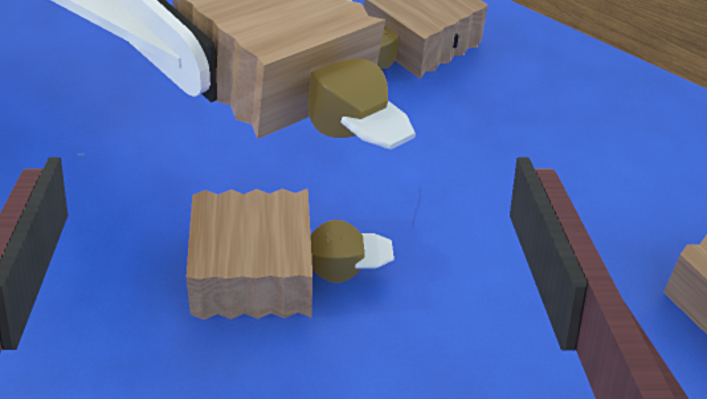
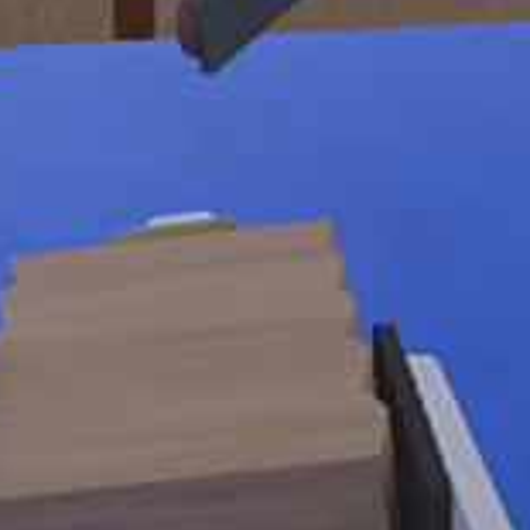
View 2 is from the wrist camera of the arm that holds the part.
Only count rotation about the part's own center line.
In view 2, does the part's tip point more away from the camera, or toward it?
away
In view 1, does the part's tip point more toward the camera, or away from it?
toward
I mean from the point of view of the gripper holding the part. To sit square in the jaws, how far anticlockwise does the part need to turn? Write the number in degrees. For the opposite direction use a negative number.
-7
